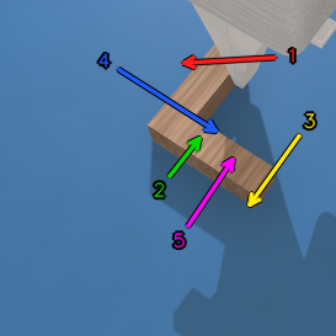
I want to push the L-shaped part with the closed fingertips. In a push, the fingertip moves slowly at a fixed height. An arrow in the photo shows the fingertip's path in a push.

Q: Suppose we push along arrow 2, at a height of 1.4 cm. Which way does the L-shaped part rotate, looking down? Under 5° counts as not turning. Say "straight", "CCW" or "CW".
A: straight

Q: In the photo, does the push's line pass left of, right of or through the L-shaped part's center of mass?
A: Through it

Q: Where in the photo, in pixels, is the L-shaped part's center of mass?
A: (210, 124)

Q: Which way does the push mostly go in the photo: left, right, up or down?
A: up

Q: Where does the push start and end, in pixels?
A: From (169, 176) to (199, 138)
